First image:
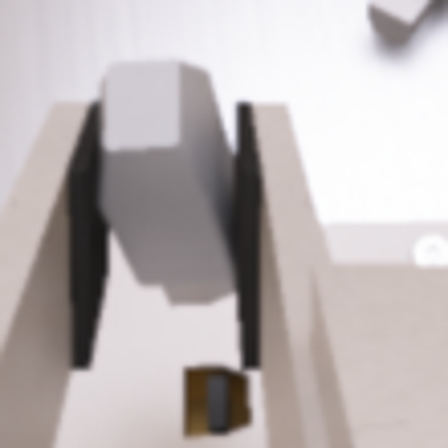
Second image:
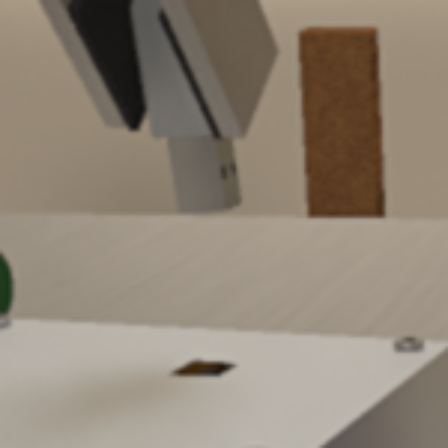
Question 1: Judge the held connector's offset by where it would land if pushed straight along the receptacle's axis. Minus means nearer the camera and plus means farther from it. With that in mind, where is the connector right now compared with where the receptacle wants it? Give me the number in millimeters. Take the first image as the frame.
+6.5 mm
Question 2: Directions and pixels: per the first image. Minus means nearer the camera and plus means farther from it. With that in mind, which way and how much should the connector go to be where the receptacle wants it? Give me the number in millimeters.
-6.5 mm
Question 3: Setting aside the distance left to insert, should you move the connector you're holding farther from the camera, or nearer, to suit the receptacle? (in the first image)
Nearer
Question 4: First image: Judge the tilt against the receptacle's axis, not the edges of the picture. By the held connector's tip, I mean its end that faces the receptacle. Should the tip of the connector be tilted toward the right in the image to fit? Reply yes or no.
no
